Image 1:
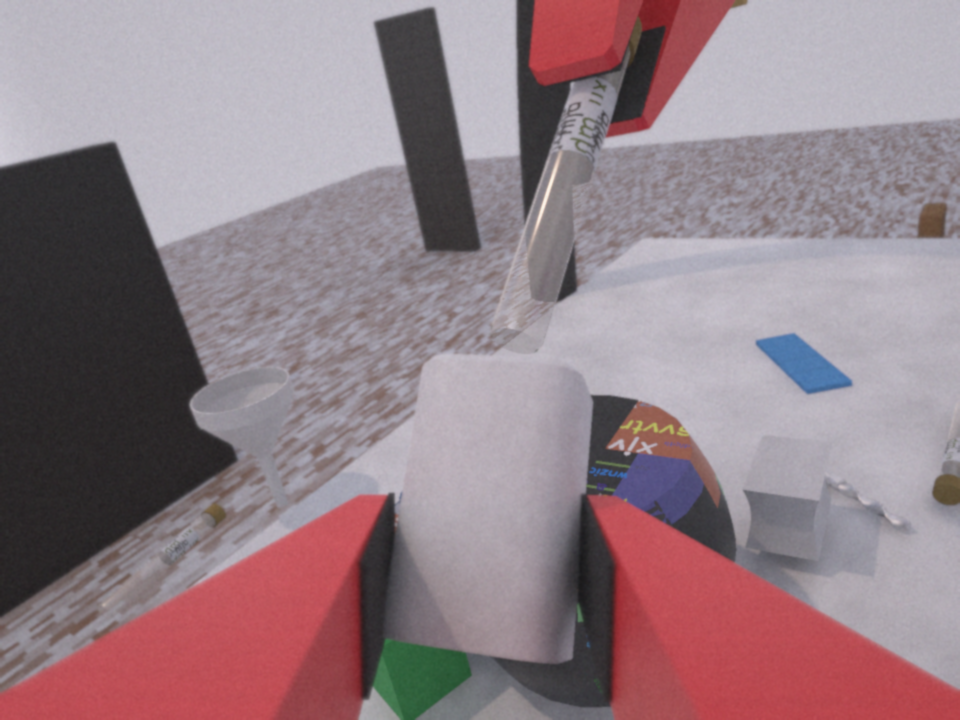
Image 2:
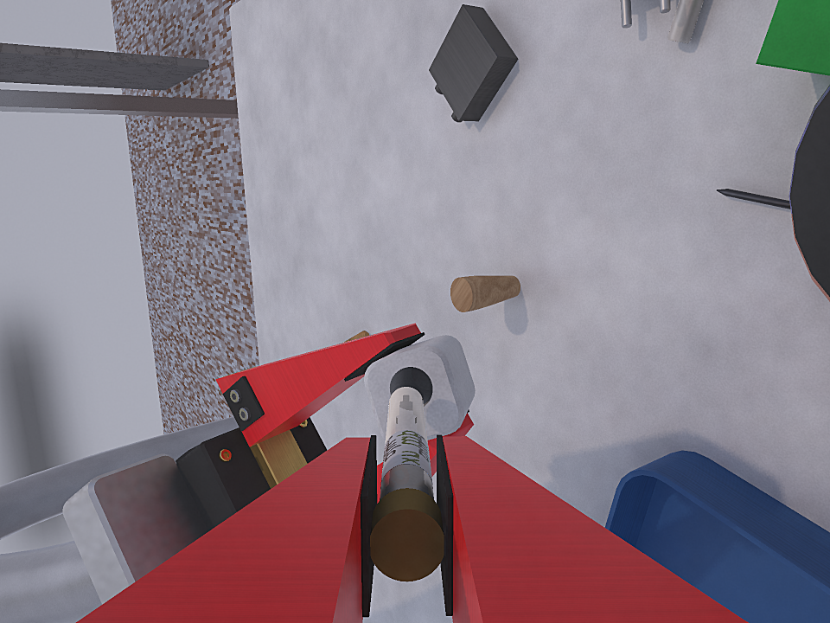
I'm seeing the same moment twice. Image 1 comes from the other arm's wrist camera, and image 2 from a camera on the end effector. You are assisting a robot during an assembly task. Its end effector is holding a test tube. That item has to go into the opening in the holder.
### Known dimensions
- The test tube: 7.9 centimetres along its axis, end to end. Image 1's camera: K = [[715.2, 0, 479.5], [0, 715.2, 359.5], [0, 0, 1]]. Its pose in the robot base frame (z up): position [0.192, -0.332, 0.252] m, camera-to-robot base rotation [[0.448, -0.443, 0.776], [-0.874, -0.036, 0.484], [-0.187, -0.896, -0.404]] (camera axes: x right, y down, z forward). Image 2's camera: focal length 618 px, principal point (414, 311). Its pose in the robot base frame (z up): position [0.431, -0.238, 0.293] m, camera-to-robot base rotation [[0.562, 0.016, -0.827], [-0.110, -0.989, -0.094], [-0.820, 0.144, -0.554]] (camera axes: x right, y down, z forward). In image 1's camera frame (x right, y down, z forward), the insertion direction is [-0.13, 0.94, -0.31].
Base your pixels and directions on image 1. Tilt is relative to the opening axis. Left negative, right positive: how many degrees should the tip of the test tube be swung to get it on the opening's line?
10°
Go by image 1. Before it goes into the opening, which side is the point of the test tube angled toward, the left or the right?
It's angled toward the left.
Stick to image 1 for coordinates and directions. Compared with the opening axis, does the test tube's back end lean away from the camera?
yes
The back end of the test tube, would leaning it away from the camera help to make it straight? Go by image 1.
No
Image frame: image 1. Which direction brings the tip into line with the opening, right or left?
left
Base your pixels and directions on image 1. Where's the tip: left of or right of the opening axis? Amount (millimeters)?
right, 2.2 mm
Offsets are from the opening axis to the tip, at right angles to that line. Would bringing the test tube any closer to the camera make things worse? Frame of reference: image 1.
Yes
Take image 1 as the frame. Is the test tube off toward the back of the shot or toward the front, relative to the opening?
Toward the front
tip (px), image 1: (515, 341)
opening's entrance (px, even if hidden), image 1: (497, 378)
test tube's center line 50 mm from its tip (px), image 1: (584, 125)
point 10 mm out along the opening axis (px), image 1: (504, 323)
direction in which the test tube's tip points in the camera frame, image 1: [-0.29, 0.86, -0.41]
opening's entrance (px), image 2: (411, 388)
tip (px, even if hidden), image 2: (406, 402)
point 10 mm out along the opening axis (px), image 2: (404, 394)
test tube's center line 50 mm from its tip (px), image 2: (406, 471)
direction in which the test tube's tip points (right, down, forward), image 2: [-0.02, -0.12, 0.99]
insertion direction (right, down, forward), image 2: [0.17, -0.04, 0.98]
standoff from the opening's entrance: 6.4 mm
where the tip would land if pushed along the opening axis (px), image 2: (410, 398)
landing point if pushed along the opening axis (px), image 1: (510, 377)
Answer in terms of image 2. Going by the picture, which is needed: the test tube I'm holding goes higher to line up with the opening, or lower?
higher
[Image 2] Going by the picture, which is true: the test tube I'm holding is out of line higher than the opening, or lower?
lower
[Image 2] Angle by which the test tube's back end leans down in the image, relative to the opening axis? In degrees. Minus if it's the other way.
5
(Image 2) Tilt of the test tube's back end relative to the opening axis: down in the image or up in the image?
down
